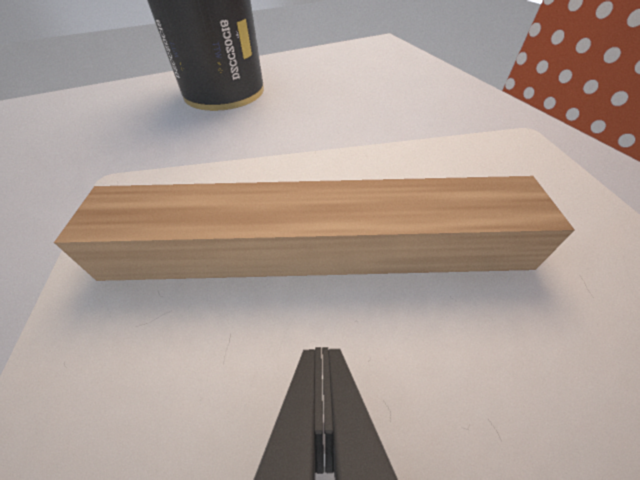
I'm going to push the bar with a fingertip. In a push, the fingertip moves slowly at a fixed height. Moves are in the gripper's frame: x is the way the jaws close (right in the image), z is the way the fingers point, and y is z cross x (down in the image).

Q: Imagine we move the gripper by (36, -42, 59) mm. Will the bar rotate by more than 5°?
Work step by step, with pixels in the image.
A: The push goes from (322, 362) to (392, 209).
In the image, it goes mostly up.
The center of mass is at (315, 228). Projected to the push's height, it's at (315, 222).
The push's line passes right of the center of mass.
Pushing up, right of the center of mass, turns it counterclockwise.
Answer: Yes

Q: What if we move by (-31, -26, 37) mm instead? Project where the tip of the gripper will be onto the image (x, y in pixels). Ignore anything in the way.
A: (249, 256)
